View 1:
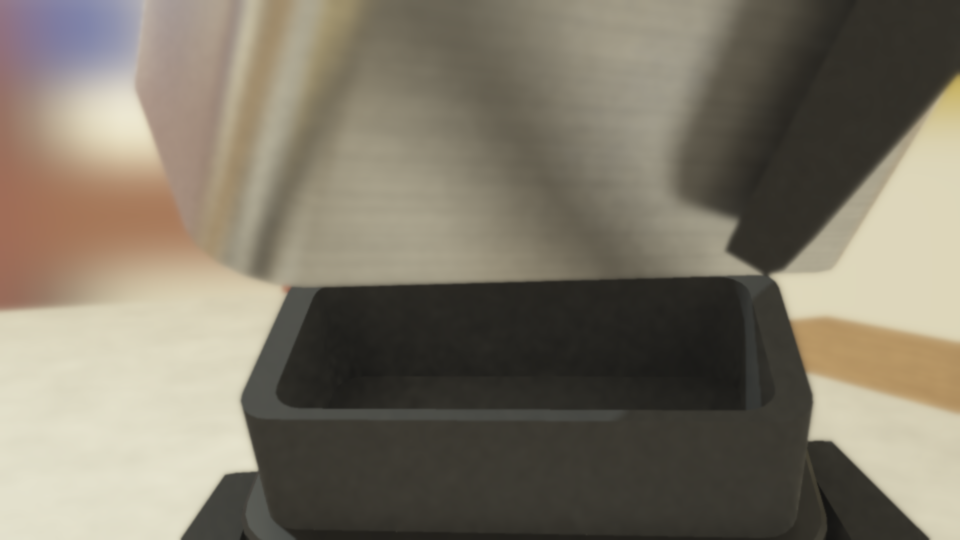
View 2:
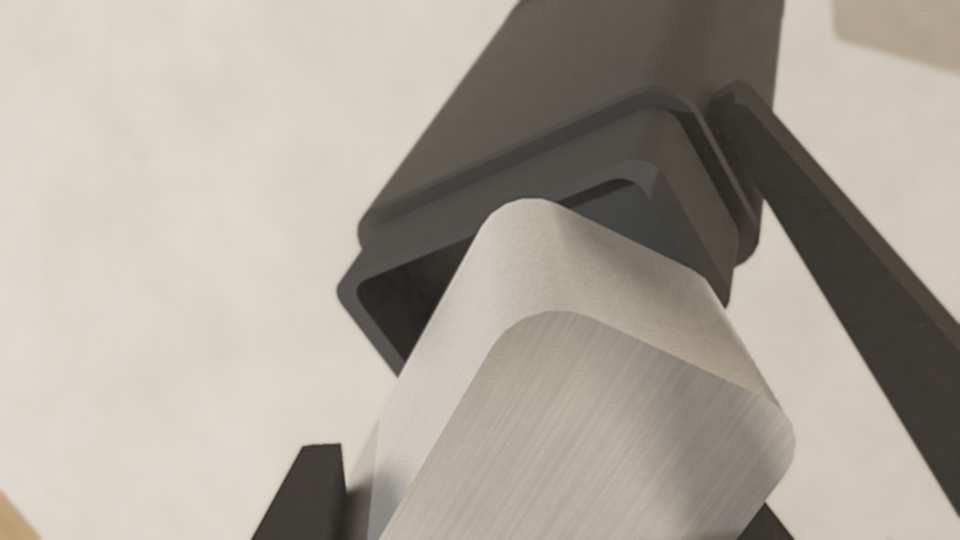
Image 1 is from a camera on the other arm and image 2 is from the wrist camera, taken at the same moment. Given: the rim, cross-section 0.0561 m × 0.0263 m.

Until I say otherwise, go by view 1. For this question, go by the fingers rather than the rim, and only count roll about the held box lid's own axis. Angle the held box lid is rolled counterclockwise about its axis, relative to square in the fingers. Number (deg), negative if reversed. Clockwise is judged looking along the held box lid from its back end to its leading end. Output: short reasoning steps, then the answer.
Across its leading end, its midline runs from (157, 156) to (760, 181)
Square in the fingers, that would run from (264, 283) to (655, 108)
So it's rolled about 29° clockwise
Answer: -29
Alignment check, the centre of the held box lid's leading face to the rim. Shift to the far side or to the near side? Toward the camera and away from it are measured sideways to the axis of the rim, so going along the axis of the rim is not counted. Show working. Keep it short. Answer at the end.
View 1: leading end at (514, 171), rim at (522, 337)
View 2: leading end at (503, 435), rim at (519, 296)
Let g be the gap along the axis, d the offset away from view 1's camera, and s the offset to the right in view 1
s ≈ 0.1 mm
In view 1 it looks 14.6 mm out along the axis: 0.8 g + 0.59 d = 14.6
In view 2 it looks 17.1 mm out along the axis: 0.63 g - 0.45 d - 0.63 s = 17.1
Solving: g = 22.8 mm, d = -6.2 mm
Answer: Far side
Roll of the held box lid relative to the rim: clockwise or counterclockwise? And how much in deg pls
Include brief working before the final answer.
Across its leading end, its midline runs from (157, 156) to (760, 181)
Matched to the rim, that would run from (174, 60) to (832, 275)
So it's rolled about 31° counterclockwise
Answer: Counterclockwise, 31°
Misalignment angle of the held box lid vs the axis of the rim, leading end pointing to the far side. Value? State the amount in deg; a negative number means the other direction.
+1
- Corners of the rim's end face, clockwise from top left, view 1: (295, 273), (773, 268), (822, 422), (229, 418)
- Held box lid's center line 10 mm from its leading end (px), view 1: (553, 69)
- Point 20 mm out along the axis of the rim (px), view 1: (513, 168)
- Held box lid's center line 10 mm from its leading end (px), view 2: (507, 481)
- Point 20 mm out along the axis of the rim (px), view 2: (480, 387)
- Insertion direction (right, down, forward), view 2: [0.28, -0.56, 0.78]
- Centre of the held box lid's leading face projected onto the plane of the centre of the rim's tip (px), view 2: (544, 327)
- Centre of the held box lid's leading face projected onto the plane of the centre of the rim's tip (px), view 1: (525, 374)
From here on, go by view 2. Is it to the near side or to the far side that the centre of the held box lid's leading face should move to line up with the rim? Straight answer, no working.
Near side
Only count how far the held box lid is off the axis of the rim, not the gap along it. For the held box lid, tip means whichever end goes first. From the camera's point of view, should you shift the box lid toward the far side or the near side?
The near side
